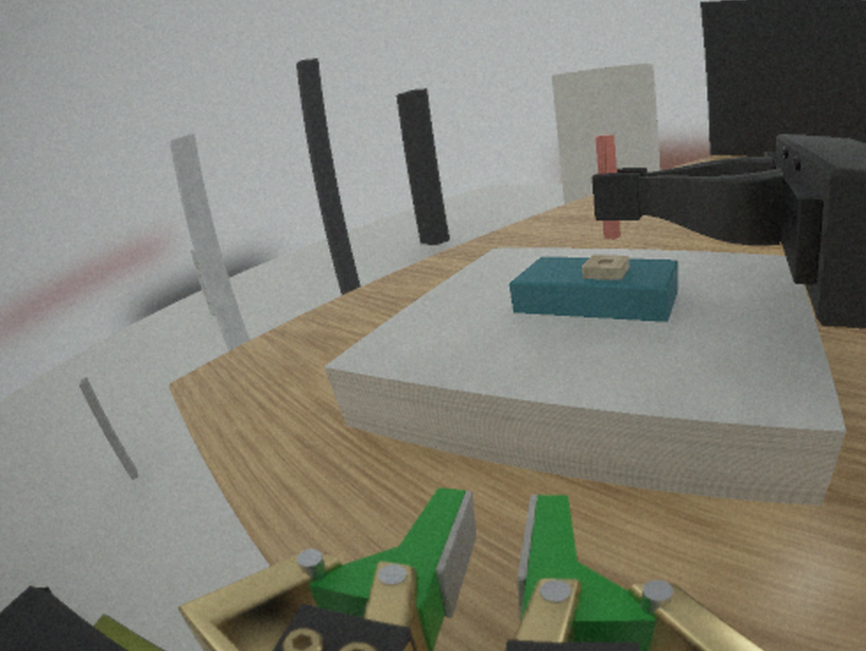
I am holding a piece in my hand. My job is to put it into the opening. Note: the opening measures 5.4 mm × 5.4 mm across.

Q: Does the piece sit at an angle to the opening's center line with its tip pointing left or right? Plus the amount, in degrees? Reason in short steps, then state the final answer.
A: Tip at (612, 237)
30 mm back along its center line: (606, 160)
If it were straight, that would be at (606, 160)
The difference has a component of 0.1 px left
At about 2.72 px/mm, that's 0.1 / 2.72 = 0.0 mm
Its top leans asin(0.0 / 30) = 0° that way
=> 0°

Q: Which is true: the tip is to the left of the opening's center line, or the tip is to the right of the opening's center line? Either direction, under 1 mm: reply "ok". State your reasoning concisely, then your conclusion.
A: Tip at (612, 237), opening at (605, 261)
Gap along the axis ≈ 10.2 mm
Pushed straight in, it lands at (613, 262)
Its miss has a component of 7.9 px right
Scale that way ≈ 2.53 px/mm
Offset = 7.9 / 2.53 = 3.1 mm
=> right

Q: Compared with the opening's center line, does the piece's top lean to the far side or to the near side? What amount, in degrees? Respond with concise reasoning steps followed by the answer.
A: If it were straight, the piece would be seen about 75° from end-on
It's seen about 74° from end-on
Its top leans 75 - 74 = 1° to the near side, so its tip points to the far side
=> 1° to the near side
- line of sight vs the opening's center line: 72°
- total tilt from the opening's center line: 0°
